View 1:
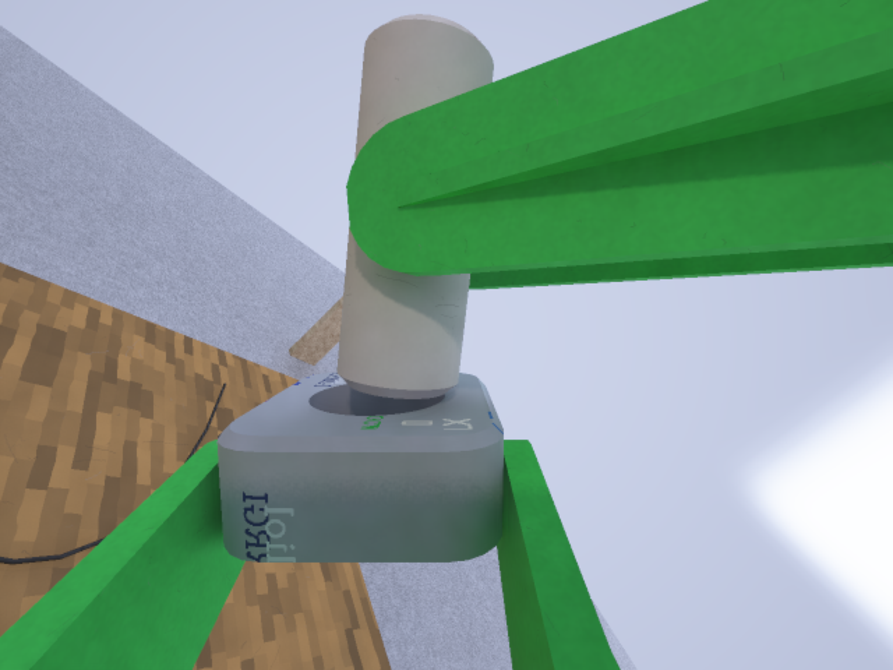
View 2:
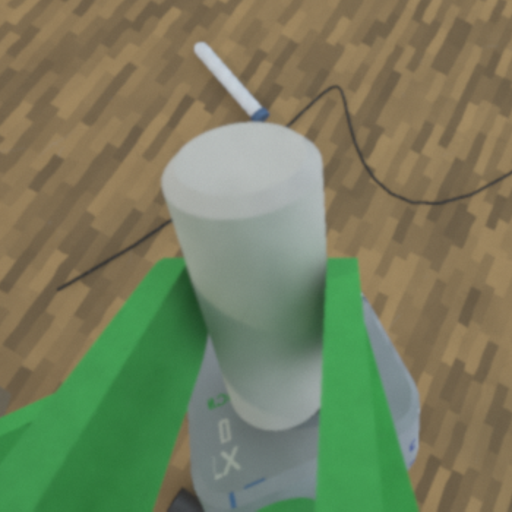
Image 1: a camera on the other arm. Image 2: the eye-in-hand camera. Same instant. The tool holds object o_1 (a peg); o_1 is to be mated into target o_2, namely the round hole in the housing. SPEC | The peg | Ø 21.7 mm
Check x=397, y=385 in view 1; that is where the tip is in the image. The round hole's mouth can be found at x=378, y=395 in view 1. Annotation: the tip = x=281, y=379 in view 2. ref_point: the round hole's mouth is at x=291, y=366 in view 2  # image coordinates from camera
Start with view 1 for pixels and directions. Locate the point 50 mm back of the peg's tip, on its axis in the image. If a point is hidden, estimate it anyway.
x=426, y=98
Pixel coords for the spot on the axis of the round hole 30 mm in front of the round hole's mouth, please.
x=375, y=234
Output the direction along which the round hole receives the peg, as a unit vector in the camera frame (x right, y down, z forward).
[0.00, 0.99, 0.11]
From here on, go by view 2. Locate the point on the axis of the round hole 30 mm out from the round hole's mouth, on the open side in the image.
x=272, y=266
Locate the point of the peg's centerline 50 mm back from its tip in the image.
x=249, y=197
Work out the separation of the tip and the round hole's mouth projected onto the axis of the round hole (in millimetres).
2.6 mm
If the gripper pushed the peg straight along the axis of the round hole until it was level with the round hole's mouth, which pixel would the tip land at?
x=283, y=386
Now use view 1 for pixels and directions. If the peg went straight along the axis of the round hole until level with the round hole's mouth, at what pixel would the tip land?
x=397, y=399
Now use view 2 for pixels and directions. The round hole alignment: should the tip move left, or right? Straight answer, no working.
Right
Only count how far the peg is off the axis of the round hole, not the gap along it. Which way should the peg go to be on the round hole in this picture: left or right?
right
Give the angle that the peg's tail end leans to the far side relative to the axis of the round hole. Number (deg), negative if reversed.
-6
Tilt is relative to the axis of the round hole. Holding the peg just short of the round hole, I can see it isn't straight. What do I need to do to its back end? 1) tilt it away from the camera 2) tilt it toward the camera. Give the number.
1
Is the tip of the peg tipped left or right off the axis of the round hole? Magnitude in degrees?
Left, 1°
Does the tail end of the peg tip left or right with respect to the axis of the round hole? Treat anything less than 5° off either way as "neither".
neither
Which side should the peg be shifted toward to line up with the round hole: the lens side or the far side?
the far side
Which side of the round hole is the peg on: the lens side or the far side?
the lens side
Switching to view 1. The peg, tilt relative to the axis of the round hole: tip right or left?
Left
